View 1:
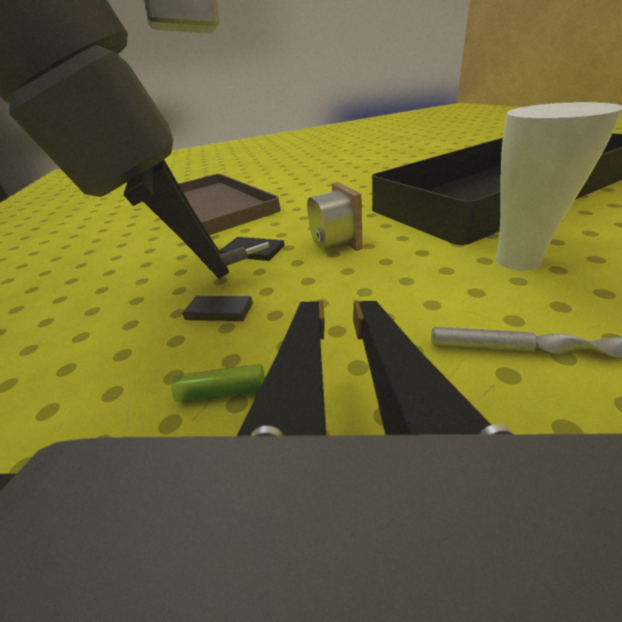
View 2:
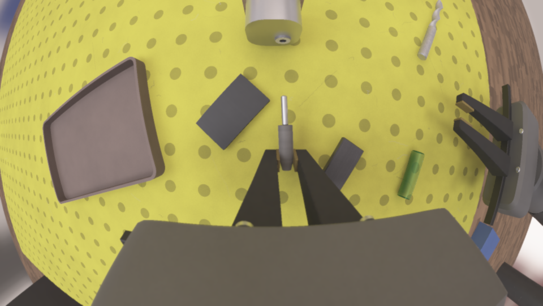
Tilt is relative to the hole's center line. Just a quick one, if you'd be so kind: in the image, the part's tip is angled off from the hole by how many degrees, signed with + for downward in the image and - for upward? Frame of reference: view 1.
-4°
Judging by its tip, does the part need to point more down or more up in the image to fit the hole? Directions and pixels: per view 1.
down
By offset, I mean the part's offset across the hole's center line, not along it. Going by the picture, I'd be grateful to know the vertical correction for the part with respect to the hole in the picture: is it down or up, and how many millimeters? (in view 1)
Down, 2.5 mm
